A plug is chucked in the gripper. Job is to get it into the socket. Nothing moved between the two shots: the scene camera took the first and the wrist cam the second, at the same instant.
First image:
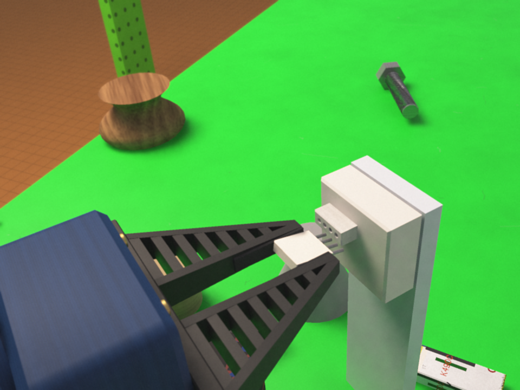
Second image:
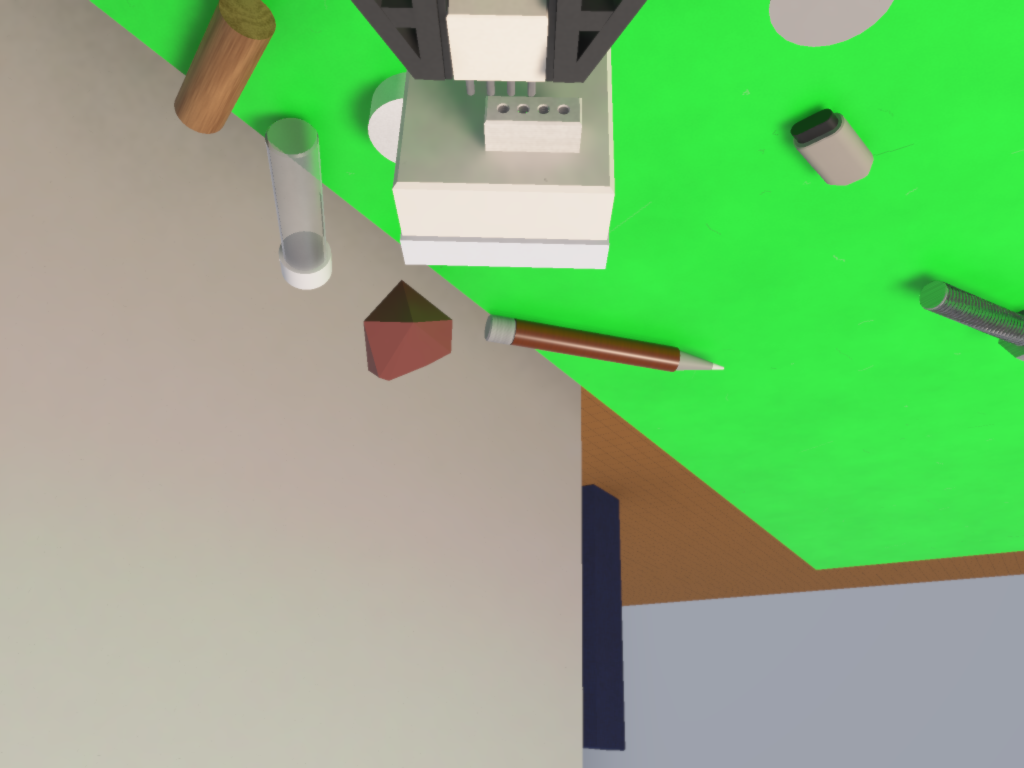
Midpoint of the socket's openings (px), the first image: (327, 227)
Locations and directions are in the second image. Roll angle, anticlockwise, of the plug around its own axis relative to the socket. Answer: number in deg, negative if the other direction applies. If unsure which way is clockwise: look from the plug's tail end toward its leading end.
0
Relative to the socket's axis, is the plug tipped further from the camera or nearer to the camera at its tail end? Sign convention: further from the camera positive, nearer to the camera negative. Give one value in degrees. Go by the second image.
-11
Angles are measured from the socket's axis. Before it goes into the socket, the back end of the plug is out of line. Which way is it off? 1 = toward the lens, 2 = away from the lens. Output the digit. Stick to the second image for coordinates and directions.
1
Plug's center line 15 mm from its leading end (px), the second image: (498, 34)
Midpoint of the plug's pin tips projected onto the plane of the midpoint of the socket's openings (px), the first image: (336, 240)
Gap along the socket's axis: 1.3 mm
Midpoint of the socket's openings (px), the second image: (533, 108)
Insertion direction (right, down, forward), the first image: [0.86, -0.36, 0.37]
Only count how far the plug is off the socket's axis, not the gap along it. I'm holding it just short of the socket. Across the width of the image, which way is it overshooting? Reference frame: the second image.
To the left.
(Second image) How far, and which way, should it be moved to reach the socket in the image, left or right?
5.6 mm right
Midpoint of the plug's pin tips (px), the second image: (501, 92)
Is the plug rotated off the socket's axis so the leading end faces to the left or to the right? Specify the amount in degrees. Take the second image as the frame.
0°
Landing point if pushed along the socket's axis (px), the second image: (501, 98)
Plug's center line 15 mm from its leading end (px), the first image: (300, 252)
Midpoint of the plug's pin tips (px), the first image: (333, 242)
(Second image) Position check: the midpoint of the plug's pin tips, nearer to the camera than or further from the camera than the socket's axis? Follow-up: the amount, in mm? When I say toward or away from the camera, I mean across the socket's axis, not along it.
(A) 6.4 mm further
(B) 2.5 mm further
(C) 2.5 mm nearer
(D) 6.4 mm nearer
B
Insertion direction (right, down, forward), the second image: [0.01, 0.43, 0.90]
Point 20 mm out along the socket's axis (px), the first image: (282, 249)
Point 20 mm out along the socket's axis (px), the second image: (535, 11)
